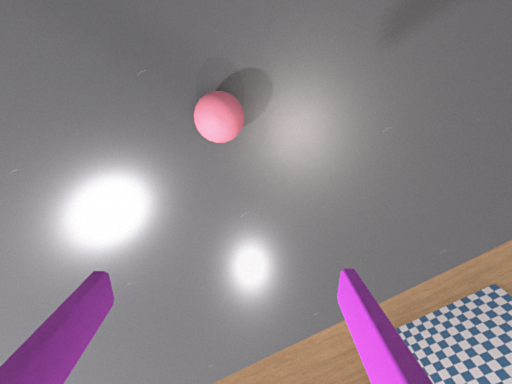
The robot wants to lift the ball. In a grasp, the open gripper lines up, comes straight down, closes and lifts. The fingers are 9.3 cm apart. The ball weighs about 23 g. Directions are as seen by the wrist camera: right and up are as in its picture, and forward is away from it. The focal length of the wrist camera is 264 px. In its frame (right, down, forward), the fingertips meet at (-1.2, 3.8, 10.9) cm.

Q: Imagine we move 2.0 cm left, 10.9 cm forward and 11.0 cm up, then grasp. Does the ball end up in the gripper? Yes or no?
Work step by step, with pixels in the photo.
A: Open fingertips: (160, 104) and (273, 104)
Their height above the table: 2.2 cm
Way in: clear.
The fingers overlap it by 1.9 cm from their tips.
Width at the pads: 4.0 cm
Once gripped, the pads press on it about 20° from head-on.
Weight: about 23 g
Center of mass: (219, 117), 1.0 cm horizontally from the middle of where it's gripped
The pads can hold that.
Answer: Yes

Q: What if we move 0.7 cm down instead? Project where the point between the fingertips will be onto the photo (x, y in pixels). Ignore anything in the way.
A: (226, 302)

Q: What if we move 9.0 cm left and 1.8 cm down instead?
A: (8, 328)

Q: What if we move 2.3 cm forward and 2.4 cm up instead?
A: (231, 219)

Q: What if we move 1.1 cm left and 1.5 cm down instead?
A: (200, 320)

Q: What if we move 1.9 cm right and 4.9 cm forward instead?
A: (267, 256)

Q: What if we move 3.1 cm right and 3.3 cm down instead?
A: (301, 366)

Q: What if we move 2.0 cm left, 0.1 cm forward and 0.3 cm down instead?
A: (178, 291)
